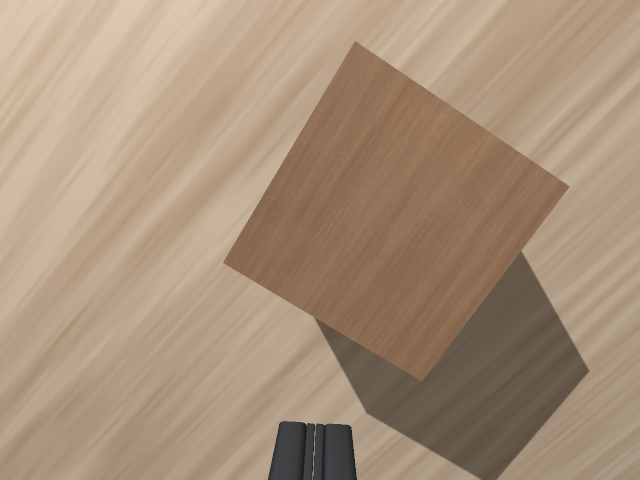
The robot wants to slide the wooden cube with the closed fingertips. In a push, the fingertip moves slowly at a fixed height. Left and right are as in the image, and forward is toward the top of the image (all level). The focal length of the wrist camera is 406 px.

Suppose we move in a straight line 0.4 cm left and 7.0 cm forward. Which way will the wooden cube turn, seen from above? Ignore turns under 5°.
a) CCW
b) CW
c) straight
b

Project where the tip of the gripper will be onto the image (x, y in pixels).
[298, 184]

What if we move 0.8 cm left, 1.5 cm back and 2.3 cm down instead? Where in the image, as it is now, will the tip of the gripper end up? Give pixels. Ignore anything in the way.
[294, 425]

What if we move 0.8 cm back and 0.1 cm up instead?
[315, 459]

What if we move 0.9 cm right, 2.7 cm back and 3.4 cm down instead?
[342, 434]

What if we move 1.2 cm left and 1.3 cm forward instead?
[273, 391]
